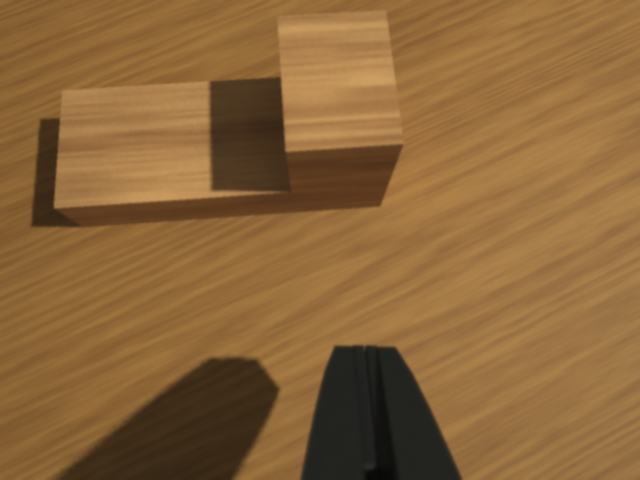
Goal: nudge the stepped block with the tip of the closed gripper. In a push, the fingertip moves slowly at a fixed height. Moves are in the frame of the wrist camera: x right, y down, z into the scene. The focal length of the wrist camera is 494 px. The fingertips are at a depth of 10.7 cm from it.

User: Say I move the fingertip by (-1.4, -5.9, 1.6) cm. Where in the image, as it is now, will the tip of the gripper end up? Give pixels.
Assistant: (299, 111)

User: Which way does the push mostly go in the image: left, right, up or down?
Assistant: up

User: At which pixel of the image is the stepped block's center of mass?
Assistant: (255, 138)

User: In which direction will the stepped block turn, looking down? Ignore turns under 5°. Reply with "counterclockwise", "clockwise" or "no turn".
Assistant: counterclockwise

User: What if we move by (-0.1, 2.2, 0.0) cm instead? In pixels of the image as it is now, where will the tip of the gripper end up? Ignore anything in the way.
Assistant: (359, 467)

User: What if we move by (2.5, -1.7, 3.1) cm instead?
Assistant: (444, 274)

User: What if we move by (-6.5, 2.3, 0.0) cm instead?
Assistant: (63, 469)

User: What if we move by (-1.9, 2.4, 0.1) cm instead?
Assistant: (277, 474)
